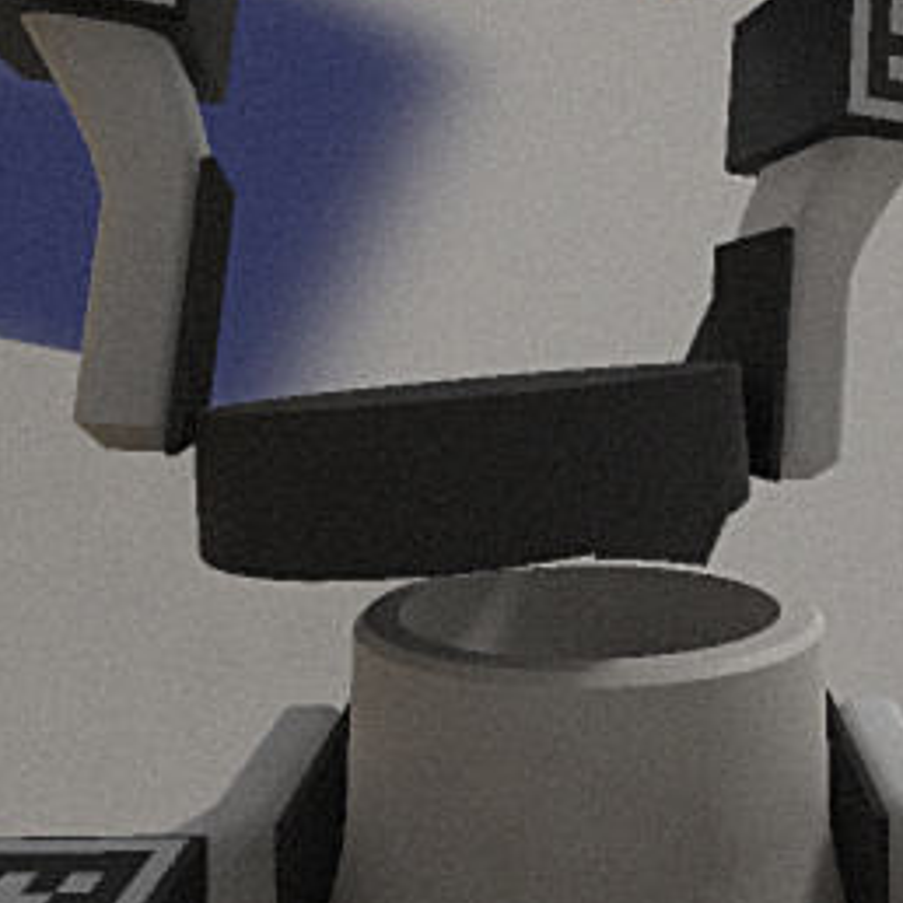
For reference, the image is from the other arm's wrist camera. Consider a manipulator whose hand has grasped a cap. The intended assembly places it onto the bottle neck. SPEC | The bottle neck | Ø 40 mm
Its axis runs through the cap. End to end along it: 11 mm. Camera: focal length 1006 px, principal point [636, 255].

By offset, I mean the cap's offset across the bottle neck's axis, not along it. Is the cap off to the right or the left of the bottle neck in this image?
The left

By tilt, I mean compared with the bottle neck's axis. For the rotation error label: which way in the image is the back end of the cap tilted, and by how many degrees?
Left, 5°

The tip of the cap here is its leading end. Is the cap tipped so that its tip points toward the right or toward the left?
Its tip points toward the right.

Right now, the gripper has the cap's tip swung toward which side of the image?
Right
